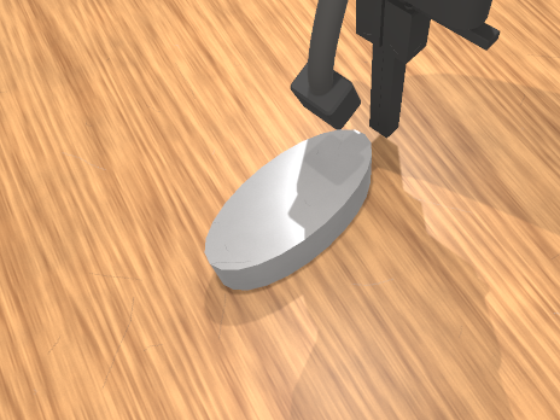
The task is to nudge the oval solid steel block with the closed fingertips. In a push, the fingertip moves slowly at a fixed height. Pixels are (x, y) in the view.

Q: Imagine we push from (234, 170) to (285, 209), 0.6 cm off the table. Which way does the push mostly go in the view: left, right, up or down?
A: right

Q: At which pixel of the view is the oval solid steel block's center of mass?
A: (295, 208)

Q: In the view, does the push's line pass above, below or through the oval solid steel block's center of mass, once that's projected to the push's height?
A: Through it

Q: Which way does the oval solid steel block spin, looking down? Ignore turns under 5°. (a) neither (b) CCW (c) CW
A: a
